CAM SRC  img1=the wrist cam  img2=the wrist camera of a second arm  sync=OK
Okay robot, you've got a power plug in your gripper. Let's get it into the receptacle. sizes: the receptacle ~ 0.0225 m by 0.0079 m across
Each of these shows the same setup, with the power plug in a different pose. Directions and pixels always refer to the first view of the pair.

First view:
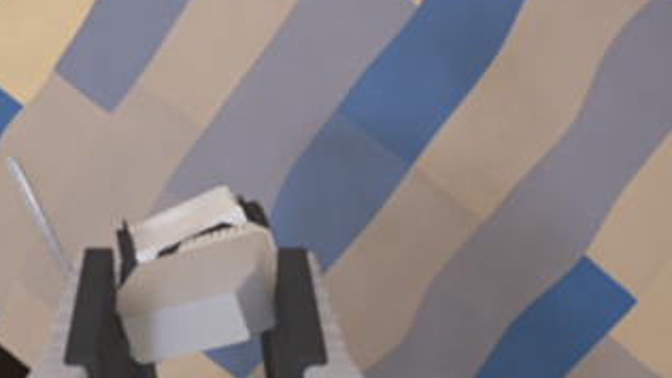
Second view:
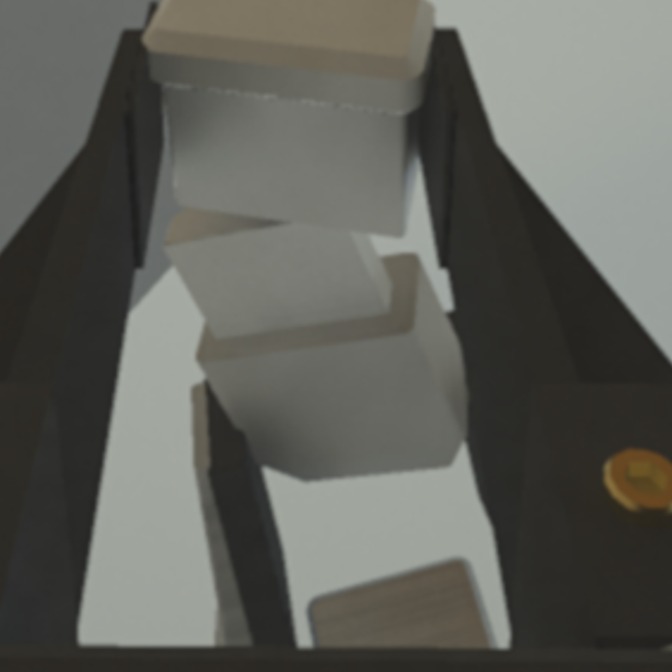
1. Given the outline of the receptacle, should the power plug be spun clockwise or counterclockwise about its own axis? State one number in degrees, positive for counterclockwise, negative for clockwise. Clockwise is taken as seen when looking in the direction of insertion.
4.4
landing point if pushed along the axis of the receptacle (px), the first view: (219, 242)
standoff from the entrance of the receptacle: 3.9 mm

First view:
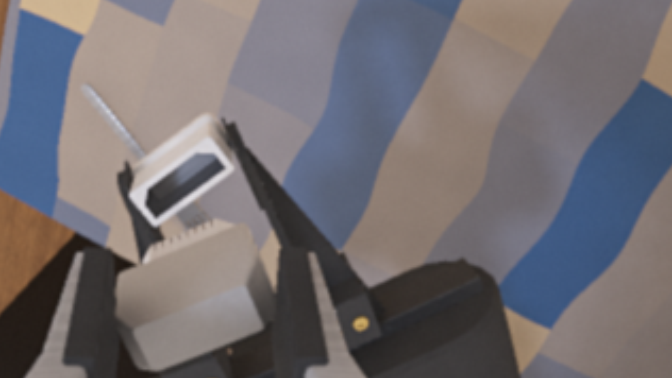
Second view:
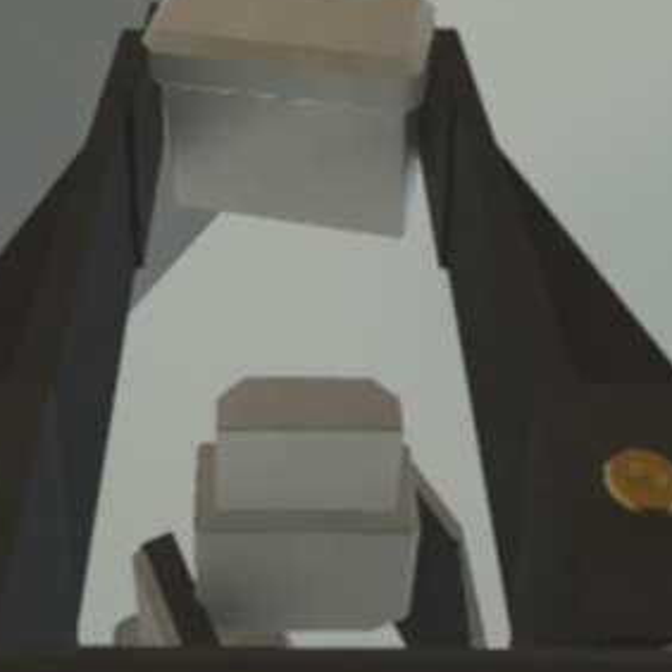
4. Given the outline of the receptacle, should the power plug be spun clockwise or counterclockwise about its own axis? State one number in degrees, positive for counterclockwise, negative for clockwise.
14.2
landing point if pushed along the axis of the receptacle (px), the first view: (191, 205)
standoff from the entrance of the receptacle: 28.3 mm

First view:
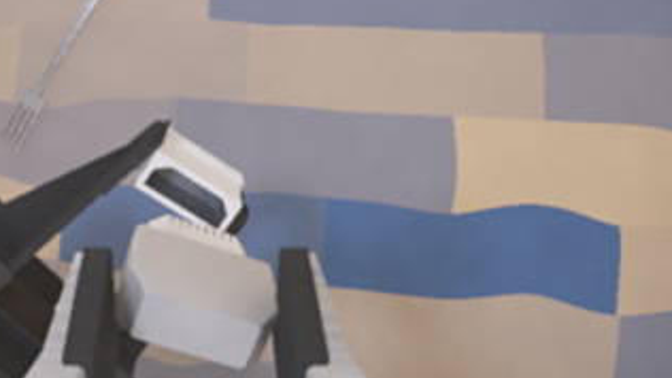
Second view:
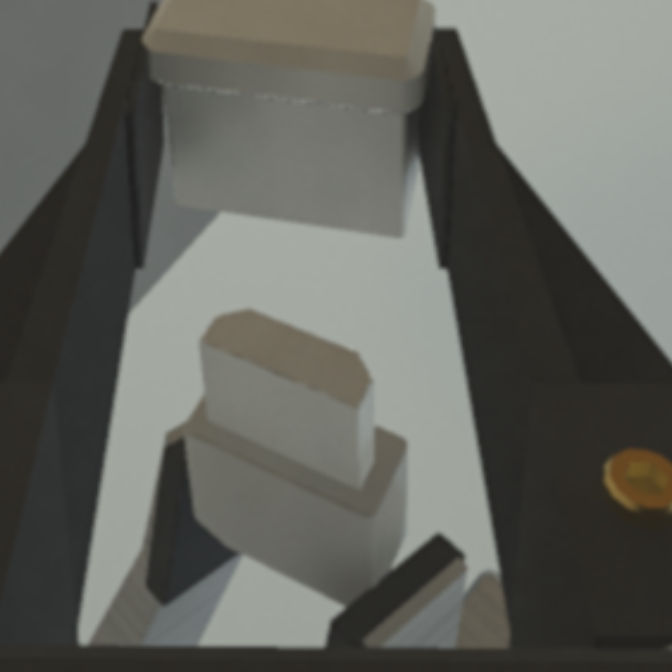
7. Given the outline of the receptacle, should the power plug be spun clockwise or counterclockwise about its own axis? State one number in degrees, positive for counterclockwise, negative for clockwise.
-14.3
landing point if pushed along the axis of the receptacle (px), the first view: (195, 199)
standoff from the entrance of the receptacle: 27.8 mm

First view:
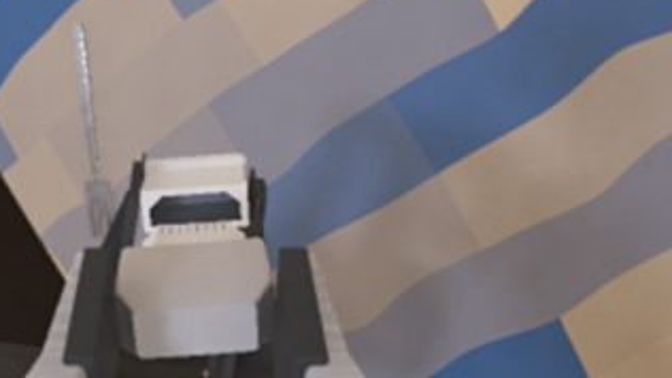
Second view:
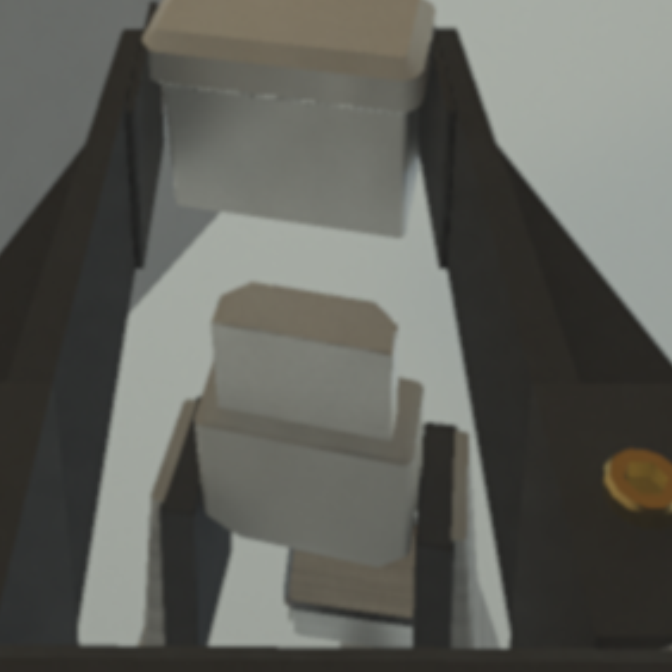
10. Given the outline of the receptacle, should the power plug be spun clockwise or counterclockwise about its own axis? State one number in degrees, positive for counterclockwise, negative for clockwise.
0.0
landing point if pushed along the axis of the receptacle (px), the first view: (193, 209)
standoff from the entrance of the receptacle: 20.6 mm

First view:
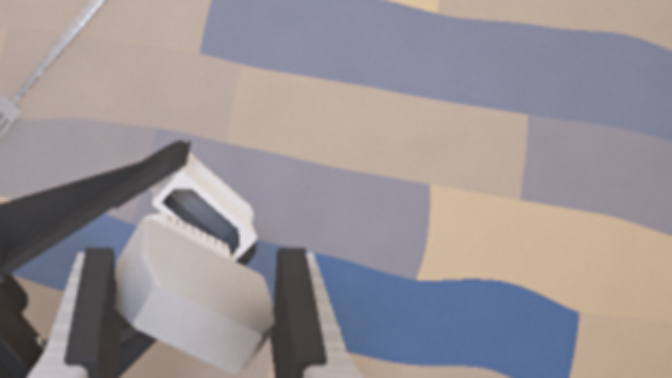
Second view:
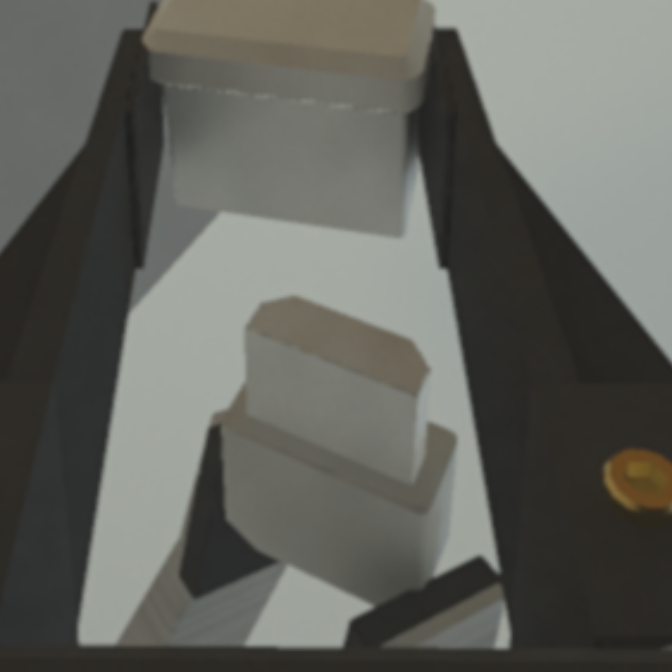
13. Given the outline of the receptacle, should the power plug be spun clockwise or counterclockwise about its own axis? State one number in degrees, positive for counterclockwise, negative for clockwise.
-12.6
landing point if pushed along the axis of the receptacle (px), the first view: (184, 214)
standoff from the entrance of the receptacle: 21.1 mm
